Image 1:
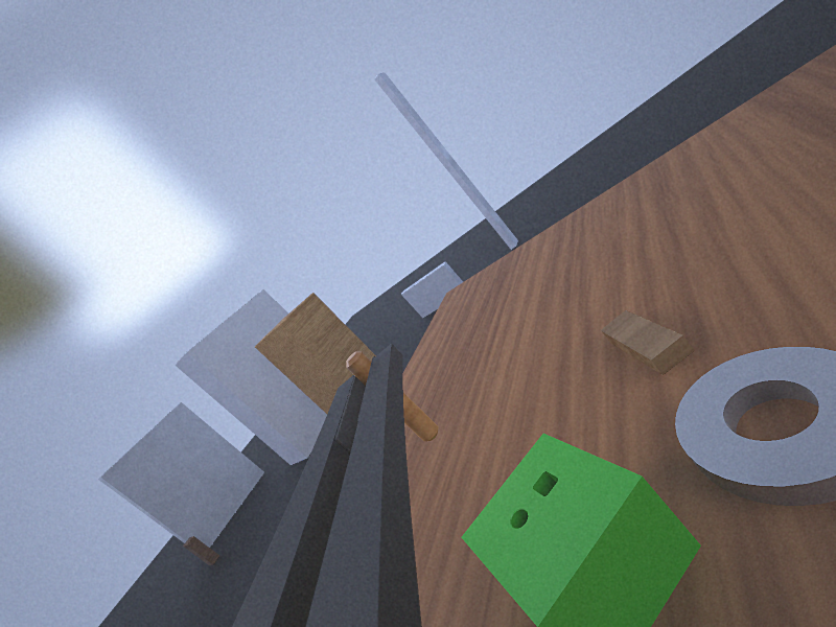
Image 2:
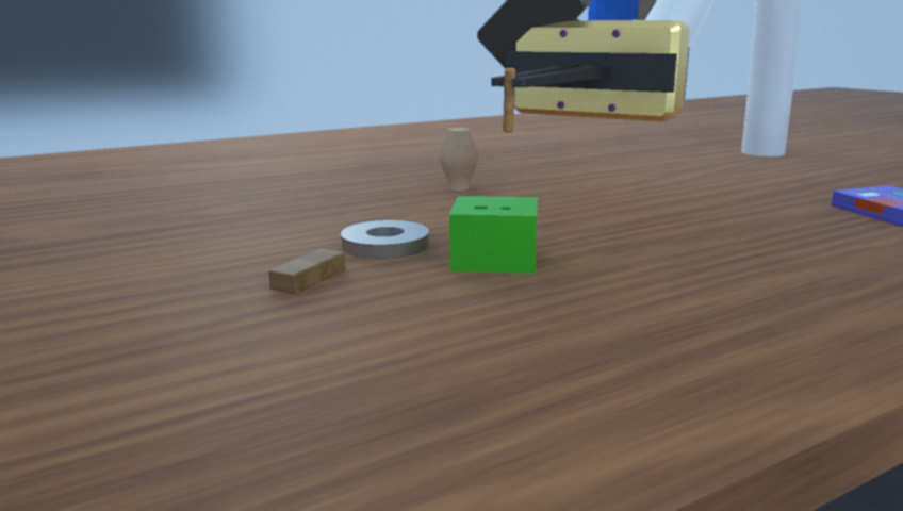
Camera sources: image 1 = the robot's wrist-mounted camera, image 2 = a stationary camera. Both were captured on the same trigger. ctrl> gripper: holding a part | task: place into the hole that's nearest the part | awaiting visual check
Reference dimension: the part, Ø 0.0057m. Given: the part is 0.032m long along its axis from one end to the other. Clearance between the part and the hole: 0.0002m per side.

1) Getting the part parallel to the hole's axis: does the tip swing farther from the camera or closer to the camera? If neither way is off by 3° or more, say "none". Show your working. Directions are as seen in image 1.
If it were straight, the part would be seen about 63° from end-on
It's seen about 64° from end-on
Its tail end leans 64 - 63 = 1° farther from the camera, so its tip points closer to the camera
Final answer: none

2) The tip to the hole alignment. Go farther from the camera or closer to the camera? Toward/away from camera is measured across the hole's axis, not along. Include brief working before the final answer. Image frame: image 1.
Image 1: tip at [432, 435], hole at [518, 518]
Image 2: tip at [508, 132], hole at [505, 208]
Let g be the gap along the axis, d the offset away from image 1's camera, and s the offset downward in image 1
s ≈ 0.6 mm
In image 1 it looks 29.4 mm out along the axis: 0.76 g + 0.65 d = 29.4
In image 2 it looks 39.1 mm out along the axis: 0.97 g - 0.24 d - 0.03 s = 39.1
Solving: g = 40.0 mm, d = -1.5 mm
Final answer: farther

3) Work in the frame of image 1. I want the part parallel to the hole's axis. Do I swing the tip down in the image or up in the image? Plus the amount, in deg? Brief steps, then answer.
Tip at [432, 435]
30 mm back along its center line: [356, 361]
If it were straight, that would be at [357, 360]
The difference has a component of 1.9 px down in the image
At about 3.91 px/mm, that's 1.9 / 3.91 = 0.5 mm
Its tail end leans asin(0.5 / 30) = 1° that way, so its tip points up in the image
Final answer: down, 1°
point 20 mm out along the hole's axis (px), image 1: [477, 477]
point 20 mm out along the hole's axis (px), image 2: [506, 170]
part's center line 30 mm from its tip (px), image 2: [509, 72]
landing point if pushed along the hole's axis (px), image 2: [507, 207]
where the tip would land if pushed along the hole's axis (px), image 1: [519, 522]

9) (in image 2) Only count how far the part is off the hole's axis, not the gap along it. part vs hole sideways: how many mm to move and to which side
0.8 mm, left

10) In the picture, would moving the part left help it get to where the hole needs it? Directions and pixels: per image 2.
Yes
